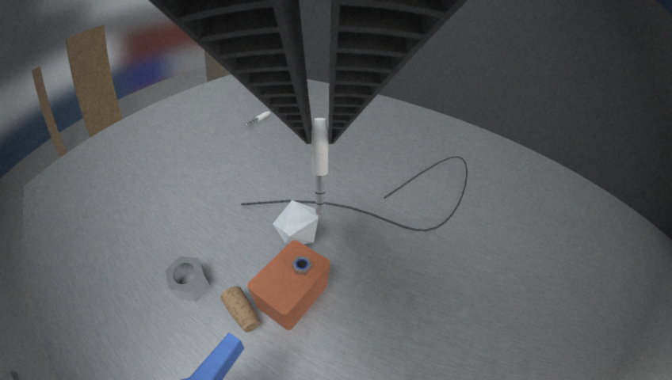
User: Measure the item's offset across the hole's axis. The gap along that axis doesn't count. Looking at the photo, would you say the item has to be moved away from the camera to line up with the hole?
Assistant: No
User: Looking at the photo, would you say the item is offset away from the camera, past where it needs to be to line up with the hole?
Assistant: Yes
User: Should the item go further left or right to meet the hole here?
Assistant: left
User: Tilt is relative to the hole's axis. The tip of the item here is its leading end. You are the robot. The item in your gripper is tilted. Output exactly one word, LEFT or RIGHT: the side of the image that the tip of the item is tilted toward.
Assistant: RIGHT
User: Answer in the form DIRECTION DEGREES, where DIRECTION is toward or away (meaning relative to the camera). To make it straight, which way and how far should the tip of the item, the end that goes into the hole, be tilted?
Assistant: away 12
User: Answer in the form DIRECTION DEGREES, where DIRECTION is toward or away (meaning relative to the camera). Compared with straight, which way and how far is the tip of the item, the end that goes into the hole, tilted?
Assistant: toward 12
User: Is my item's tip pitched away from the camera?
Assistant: No.
